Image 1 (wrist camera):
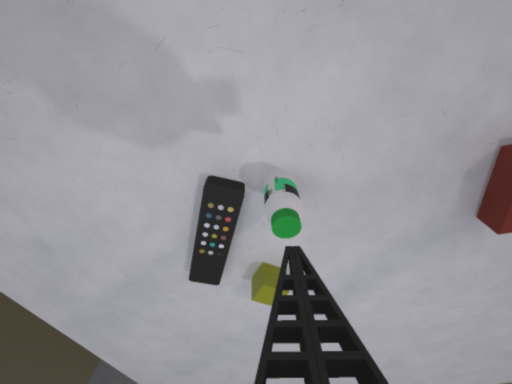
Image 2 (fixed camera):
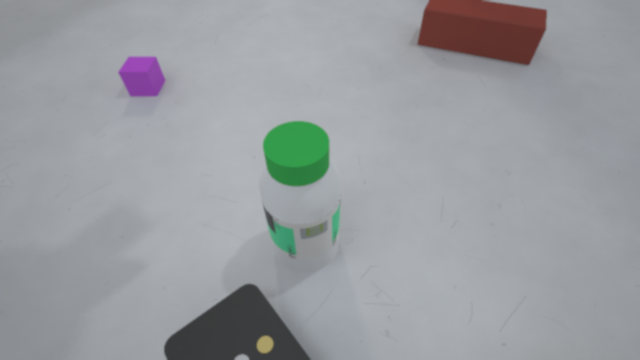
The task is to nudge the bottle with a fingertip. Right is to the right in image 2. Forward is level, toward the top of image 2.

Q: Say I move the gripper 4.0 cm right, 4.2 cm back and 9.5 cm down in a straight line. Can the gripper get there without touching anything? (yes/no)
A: no
